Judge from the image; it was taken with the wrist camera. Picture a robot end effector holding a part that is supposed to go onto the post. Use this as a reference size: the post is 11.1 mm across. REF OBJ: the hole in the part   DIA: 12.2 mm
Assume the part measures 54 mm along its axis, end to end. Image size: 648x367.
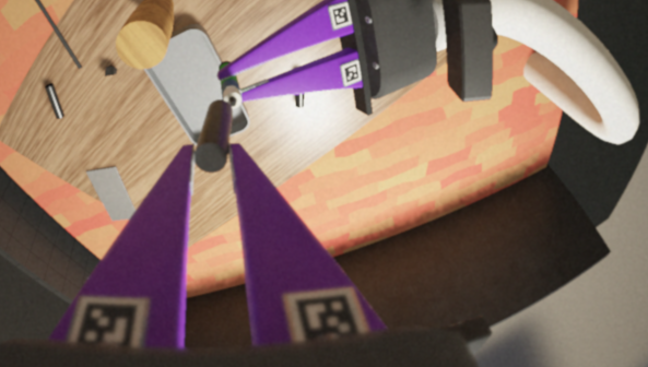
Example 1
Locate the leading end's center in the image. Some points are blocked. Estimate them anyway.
[220, 111]
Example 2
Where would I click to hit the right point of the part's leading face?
[232, 109]
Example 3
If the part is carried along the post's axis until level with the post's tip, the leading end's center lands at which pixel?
[219, 106]
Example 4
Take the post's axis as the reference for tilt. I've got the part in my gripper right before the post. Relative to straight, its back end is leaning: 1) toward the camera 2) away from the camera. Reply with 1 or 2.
1
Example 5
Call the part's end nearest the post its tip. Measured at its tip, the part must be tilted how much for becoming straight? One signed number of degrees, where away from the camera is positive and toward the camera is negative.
-2.8°
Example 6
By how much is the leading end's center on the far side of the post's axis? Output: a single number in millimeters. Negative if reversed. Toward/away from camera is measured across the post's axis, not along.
0.3
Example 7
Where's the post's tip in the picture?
[233, 104]
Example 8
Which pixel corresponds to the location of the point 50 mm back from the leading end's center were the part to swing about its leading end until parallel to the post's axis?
[224, 157]
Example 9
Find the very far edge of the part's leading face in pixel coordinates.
[221, 122]
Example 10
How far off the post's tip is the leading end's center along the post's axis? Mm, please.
6.8 mm
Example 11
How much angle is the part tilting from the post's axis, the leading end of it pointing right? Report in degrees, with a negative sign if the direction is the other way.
6.0
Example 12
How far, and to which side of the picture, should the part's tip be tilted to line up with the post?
6.0° to the left
